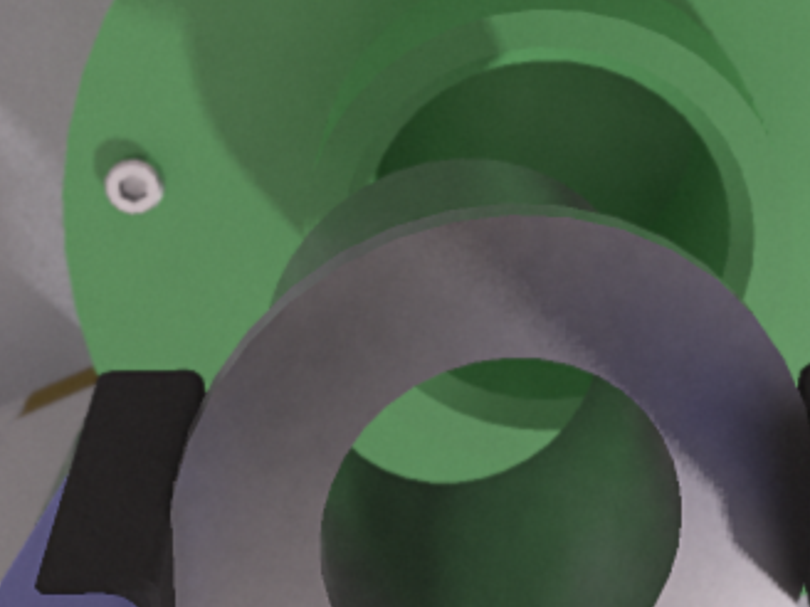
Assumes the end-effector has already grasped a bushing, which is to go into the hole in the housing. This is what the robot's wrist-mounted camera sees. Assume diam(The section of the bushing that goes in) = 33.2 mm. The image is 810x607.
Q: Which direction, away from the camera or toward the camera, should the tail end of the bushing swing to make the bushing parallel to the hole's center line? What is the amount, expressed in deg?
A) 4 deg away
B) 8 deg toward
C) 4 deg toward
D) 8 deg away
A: A

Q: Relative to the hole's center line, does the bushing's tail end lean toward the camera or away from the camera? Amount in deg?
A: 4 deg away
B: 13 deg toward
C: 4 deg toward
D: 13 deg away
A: C

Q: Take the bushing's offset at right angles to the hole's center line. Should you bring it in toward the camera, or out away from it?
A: In toward the camera

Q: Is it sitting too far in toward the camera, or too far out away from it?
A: Too far out away from it

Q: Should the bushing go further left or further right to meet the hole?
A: right

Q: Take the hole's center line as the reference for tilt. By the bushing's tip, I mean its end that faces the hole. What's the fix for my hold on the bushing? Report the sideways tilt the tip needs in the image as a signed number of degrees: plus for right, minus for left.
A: 8°

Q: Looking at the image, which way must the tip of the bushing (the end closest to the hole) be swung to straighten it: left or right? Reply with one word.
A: right
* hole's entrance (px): (547, 244)
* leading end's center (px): (457, 345)
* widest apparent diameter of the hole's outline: 371 px
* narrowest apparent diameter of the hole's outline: 341 px
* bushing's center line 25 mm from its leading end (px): (502, 523)

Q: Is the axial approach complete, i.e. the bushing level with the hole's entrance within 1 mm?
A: no
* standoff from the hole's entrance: 15 mm
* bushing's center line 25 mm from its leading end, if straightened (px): (449, 549)
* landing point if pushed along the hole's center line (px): (461, 259)
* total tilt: 9 deg
